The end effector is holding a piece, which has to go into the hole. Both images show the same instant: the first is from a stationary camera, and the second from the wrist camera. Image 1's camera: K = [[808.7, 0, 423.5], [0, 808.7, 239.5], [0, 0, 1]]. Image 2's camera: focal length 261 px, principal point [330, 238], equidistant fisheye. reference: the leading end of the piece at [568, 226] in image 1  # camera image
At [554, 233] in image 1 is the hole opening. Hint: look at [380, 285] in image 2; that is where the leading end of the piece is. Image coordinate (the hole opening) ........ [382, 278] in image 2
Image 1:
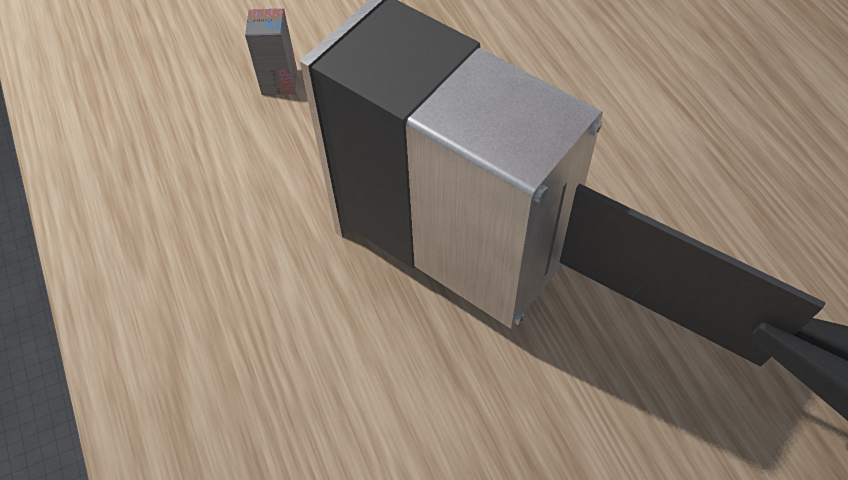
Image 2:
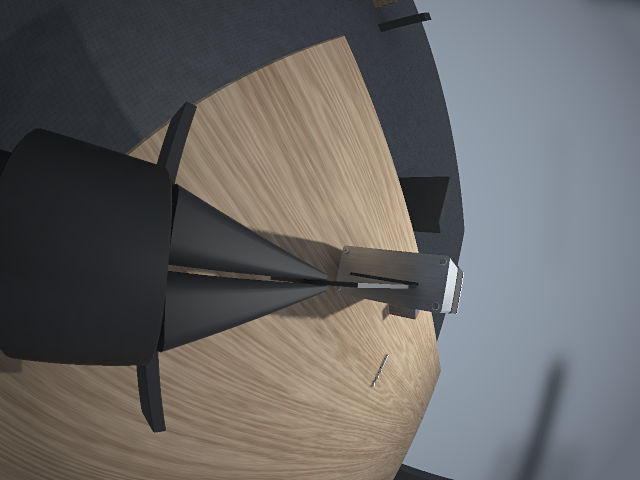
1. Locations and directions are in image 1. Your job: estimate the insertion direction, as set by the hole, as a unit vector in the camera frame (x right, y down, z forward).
[-0.79, -0.50, 0.34]
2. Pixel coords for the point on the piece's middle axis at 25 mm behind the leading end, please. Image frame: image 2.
[366, 284]
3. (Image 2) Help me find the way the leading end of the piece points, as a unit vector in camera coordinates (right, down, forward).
[0.60, 0.17, 0.78]
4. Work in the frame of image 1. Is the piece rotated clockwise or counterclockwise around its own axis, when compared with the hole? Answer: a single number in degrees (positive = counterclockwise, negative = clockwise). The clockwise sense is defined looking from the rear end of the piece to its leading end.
+6
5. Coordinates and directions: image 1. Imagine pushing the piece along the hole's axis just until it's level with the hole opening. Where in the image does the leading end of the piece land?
[562, 223]
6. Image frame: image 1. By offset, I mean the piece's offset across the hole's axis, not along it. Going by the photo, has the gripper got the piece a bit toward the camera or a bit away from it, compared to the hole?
A bit away from the camera, 3.0 mm.
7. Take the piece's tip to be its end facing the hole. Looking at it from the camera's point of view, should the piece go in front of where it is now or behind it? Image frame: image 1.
front
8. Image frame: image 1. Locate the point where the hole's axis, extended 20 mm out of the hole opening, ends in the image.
[595, 257]
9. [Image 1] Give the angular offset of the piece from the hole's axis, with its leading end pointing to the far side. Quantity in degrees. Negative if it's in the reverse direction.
-4
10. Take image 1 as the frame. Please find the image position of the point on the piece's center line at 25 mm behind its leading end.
[621, 253]
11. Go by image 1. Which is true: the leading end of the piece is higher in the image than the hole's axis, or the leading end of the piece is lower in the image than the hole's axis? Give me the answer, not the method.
Higher
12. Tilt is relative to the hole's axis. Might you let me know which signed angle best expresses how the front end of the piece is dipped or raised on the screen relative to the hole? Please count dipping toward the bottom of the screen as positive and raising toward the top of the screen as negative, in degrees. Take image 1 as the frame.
+4°
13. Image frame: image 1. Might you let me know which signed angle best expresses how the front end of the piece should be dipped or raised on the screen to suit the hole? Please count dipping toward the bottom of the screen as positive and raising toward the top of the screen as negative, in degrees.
-4°
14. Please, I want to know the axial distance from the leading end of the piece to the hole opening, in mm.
2.8
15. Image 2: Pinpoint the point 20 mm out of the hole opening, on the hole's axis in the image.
[373, 275]
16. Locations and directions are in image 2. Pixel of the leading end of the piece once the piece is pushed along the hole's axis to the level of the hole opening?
[381, 285]
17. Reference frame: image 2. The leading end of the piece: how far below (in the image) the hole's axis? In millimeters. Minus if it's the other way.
+6.1
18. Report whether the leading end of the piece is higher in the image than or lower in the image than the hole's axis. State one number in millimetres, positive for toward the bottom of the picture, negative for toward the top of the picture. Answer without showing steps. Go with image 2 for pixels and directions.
+6.1
